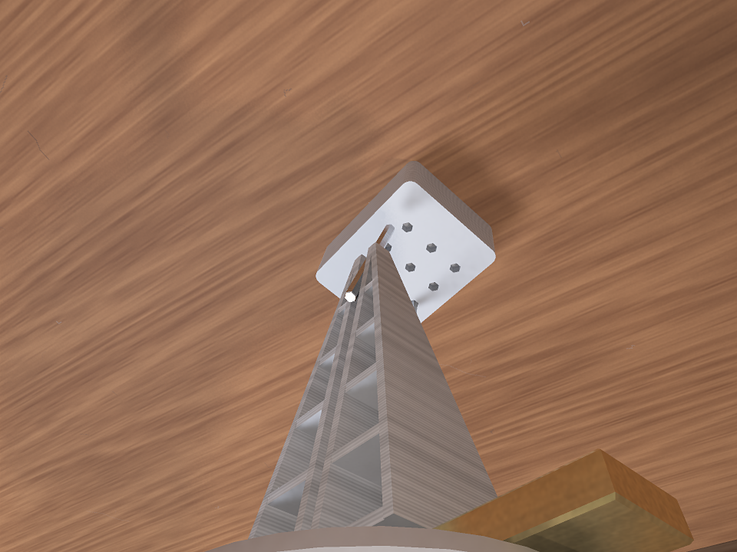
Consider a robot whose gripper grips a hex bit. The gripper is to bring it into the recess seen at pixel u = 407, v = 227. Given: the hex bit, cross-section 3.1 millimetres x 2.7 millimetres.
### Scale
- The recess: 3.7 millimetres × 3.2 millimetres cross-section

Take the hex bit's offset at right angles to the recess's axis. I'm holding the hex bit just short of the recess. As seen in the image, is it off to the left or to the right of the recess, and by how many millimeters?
To the left, 5 mm
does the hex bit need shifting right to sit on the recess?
yes
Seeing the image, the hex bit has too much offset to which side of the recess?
The left
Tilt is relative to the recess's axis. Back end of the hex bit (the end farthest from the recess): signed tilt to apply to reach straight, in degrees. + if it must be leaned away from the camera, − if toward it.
2°
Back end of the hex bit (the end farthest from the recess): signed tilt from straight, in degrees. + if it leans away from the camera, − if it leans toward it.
-2°
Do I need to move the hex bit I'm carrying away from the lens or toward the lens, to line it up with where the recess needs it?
I need to move it away from the lens.
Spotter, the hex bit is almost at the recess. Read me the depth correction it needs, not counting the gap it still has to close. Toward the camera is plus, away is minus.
-3 mm
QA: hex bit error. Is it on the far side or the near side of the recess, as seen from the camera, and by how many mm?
Near side, 3 mm
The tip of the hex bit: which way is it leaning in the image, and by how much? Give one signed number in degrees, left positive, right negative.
-8°
